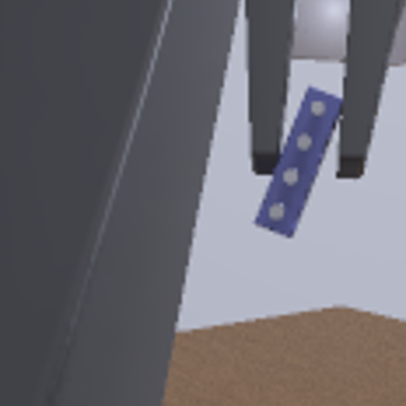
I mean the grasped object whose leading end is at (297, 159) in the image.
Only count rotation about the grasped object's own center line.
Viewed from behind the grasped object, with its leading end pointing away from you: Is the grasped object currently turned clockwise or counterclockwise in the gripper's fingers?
counterclockwise
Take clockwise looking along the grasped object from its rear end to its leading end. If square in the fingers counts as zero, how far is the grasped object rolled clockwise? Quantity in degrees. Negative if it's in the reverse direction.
-17.7
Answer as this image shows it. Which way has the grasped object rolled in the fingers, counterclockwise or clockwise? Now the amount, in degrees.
17.7 degrees clockwise
